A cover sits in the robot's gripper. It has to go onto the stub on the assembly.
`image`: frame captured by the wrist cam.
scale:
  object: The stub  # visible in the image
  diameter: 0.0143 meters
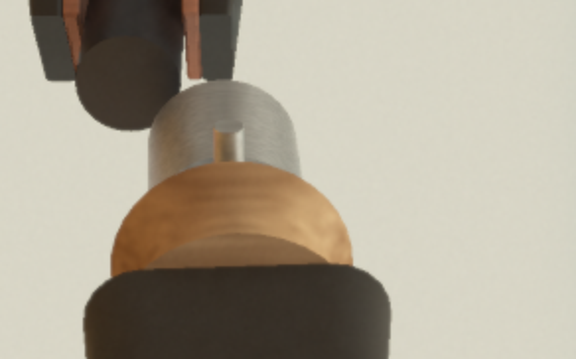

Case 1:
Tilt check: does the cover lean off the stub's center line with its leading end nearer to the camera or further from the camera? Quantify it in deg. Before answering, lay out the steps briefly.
Leading end at (222, 146)
30 mm back along its center line: (232, 270)
If it were straight, that would be at (220, 271)
The difference has a component of 1.6 px nearer to the camera
At about 7.05 px/mm, that's 1.6 / 7.05 = 0.2 mm
Its back end leans asin(0.2 / 30) = 0° that way
Final answer: 0°

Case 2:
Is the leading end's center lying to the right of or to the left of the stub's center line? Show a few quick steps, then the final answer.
Leading end at (222, 146), stub at (128, 84)
Gap along the axis ≈ 8.8 mm
Pushed straight on, it lands at (222, 114)
Its miss has a component of 96.1 px to the right
Scale that way ≈ 7.35 px/mm
Offset = 96.1 / 7.35 = 13.1 mm
Final answer: right

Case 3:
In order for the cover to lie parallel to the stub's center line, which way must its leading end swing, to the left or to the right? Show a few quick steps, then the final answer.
Leading end at (222, 146)
30 mm back along its center line: (232, 270)
If it were straight, that would be at (220, 271)
The difference has a component of 11.4 px to the right
At about 8.42 px/mm, that's 11.4 / 8.42 = 1.4 mm
Its back end leans asin(1.4 / 30) = 3° that way, so its leading end points to the left
Final answer: right

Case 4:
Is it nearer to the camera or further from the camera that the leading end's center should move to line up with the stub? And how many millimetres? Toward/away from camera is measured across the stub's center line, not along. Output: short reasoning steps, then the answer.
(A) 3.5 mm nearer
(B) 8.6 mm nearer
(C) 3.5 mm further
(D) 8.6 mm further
Leading end at (222, 146), stub at (128, 84)
Gap along the axis ≈ 8.8 mm
Pushed straight on, it lands at (222, 114)
Its miss has a component of 23.3 px further from the camera
Scale that way ≈ 6.59 px/mm
Offset = 23.3 / 6.59 = 3.5 mm
Final answer: A

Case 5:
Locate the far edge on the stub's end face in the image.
(126, 131)

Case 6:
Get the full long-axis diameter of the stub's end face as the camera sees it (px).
106

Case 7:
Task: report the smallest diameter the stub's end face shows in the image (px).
94

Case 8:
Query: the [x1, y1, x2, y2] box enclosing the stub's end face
[75, 36, 180, 131]

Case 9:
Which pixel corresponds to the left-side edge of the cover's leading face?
(147, 143)

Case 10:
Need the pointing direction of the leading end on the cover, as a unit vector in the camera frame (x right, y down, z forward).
[-0.05, -0.61, 0.79]
